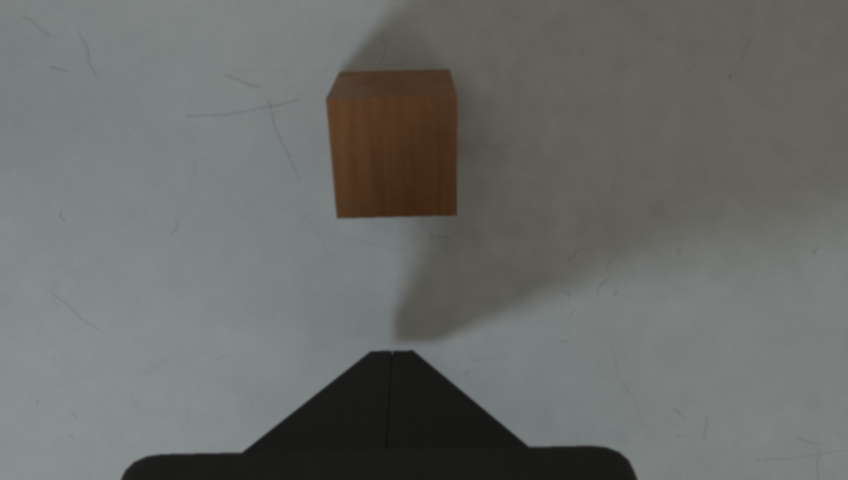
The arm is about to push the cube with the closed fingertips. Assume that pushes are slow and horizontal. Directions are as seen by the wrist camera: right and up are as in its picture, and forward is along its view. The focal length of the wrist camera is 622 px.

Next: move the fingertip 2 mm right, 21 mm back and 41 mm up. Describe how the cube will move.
It slides along with almost no turn.

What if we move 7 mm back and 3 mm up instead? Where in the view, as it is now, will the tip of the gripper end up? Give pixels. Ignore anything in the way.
(390, 352)

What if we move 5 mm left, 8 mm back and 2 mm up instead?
(364, 359)
